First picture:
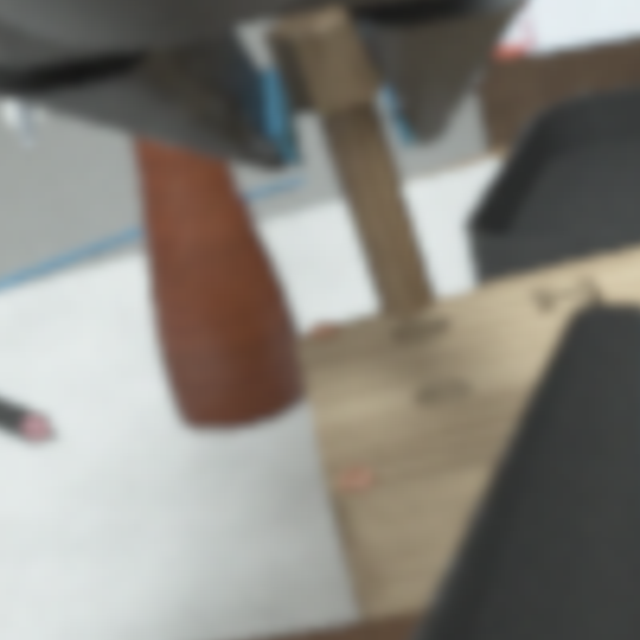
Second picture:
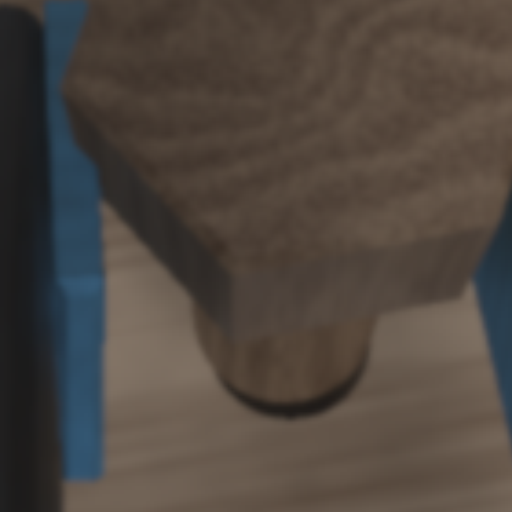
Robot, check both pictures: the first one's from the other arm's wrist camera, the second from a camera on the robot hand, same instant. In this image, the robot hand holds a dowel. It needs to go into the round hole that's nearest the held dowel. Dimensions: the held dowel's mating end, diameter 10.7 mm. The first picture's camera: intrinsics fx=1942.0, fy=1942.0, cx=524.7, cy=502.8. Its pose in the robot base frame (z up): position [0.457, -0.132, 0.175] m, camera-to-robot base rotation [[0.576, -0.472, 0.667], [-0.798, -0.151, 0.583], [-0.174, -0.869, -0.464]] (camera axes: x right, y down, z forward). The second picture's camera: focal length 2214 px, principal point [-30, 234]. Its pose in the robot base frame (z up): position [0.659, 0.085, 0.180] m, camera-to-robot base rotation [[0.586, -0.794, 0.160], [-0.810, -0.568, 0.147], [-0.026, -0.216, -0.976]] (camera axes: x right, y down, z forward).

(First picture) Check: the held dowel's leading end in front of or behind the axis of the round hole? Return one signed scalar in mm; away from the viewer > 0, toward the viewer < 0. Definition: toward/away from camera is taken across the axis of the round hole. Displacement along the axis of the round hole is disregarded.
-1.2
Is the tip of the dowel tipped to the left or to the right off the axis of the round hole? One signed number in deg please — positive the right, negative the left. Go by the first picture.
5
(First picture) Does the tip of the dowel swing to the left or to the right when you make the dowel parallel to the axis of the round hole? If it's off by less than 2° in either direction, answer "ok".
Left
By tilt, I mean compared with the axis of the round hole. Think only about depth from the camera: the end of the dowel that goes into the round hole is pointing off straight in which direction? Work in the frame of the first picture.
Toward the camera
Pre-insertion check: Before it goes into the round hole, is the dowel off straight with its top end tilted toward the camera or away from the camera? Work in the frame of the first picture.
Its top end is tilted 2° away from the camera.
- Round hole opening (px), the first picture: [442, 392]
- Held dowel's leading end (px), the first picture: [409, 307]
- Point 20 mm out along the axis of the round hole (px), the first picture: [420, 289]
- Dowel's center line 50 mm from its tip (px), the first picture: [321, 29]
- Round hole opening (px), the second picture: [288, 338]
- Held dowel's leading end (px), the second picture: [283, 313]
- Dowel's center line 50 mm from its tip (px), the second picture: [313, 50]
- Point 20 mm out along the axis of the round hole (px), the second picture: [327, 279]
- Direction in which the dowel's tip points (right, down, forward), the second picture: [0.11, 0.23, 0.97]
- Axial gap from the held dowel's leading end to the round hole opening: 17.6 mm
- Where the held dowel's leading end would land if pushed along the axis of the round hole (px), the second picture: [253, 360]
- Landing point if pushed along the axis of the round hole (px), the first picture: [429, 398]
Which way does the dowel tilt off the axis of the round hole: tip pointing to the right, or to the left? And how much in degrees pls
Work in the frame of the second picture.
Right, 5°
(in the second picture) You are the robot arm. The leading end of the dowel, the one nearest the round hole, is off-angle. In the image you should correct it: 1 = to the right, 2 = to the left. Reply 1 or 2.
2
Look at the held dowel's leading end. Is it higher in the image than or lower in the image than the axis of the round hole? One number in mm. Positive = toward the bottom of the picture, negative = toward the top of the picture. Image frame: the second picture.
1.5
